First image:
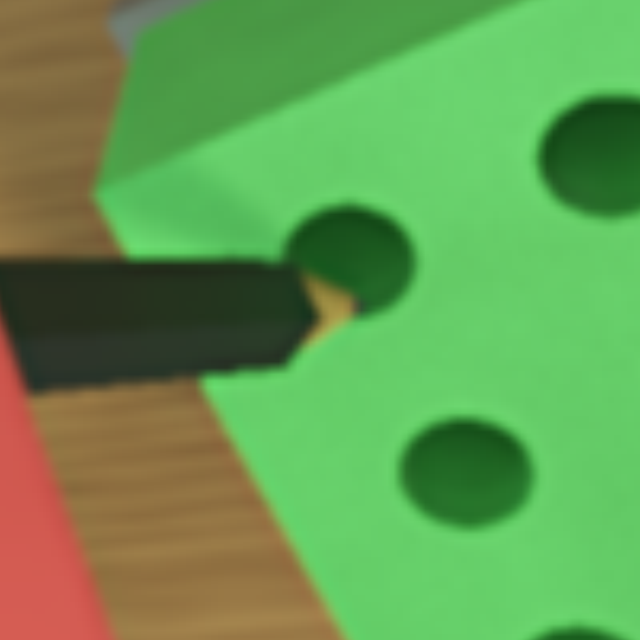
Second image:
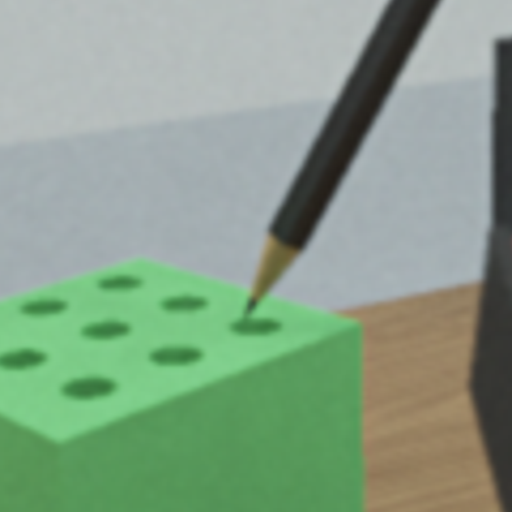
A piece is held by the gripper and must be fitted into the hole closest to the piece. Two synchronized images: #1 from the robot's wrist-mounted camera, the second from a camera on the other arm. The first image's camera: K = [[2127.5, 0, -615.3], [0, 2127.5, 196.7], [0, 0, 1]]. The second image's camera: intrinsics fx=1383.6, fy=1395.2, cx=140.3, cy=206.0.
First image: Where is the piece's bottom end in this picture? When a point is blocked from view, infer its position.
x=357, y=306
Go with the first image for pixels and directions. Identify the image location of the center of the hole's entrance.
x=348, y=262
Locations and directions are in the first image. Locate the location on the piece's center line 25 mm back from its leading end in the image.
x=241, y=313
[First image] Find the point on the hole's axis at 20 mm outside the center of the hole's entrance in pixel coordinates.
x=352, y=345
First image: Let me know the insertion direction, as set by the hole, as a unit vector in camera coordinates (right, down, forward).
[0.38, -0.32, 0.87]
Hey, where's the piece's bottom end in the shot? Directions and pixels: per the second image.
x=245, y=315
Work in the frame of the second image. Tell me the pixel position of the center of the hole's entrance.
x=255, y=326
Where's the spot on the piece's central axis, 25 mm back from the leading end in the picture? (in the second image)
x=295, y=222
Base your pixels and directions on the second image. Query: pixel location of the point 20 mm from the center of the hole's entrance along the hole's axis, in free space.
x=251, y=237
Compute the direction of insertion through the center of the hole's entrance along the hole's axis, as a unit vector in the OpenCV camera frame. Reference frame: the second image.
[0.06, 0.97, 0.26]
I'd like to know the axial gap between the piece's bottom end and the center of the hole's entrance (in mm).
1.3
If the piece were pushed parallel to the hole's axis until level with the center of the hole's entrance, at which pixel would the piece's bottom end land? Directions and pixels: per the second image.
x=245, y=321
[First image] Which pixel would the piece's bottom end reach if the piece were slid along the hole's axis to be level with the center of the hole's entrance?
x=357, y=301
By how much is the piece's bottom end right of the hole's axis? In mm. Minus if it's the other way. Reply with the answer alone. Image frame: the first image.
0.6
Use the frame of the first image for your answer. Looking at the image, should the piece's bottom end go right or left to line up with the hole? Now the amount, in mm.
0.6 mm left
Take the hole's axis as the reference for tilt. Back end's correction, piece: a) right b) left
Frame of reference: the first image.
a
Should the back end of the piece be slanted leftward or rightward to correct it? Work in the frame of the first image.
It should be slanted rightward.
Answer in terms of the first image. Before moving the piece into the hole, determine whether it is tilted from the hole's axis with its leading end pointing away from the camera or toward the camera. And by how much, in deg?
21° away
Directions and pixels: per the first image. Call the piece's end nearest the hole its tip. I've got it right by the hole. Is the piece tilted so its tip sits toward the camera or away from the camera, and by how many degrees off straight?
Tip away from the camera, 21°
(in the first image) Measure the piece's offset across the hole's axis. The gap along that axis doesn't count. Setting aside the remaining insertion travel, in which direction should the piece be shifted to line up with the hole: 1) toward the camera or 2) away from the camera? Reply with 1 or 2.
1
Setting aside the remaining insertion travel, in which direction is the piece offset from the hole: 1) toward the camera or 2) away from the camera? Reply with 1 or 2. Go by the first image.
2
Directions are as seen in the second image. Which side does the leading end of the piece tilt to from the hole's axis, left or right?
left
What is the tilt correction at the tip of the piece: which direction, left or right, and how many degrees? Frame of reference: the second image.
Right, 27°
